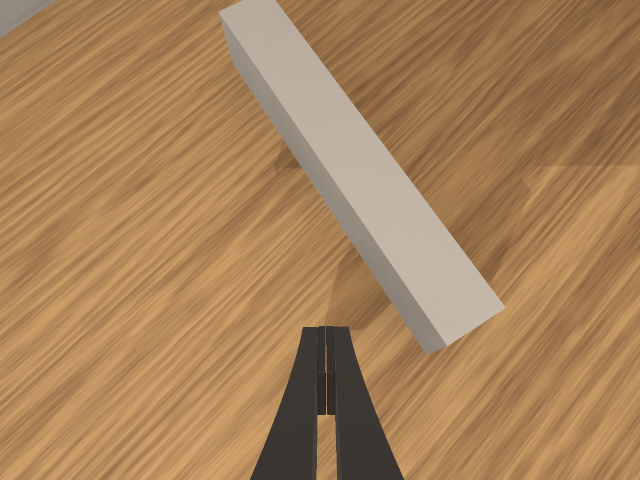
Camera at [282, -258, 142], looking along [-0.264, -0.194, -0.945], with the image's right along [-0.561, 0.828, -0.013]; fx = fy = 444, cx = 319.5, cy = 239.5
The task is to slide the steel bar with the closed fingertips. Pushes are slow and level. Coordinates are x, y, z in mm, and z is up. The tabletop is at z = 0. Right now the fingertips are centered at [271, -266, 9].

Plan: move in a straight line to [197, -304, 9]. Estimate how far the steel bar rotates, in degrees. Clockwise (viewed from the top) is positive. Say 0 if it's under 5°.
-17

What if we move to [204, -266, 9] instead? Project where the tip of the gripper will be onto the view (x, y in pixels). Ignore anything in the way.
[438, 173]

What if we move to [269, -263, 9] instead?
[336, 341]

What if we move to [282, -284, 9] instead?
[254, 340]
